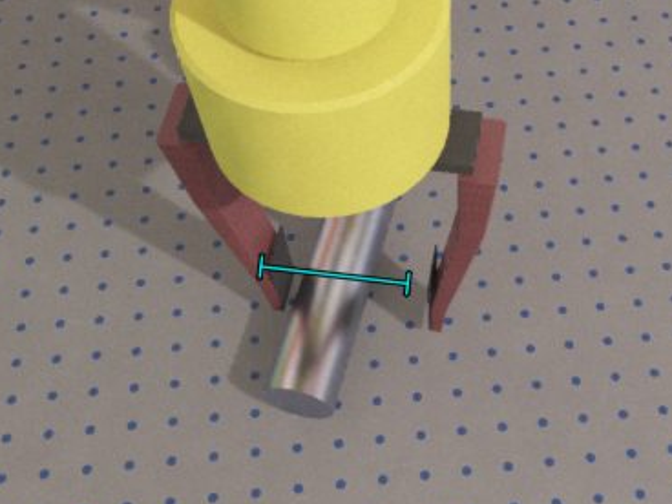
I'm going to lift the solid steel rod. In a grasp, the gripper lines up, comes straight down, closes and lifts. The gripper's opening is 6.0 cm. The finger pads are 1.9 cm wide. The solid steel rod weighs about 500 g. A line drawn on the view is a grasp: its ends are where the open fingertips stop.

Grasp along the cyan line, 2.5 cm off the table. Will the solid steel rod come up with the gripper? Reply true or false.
false
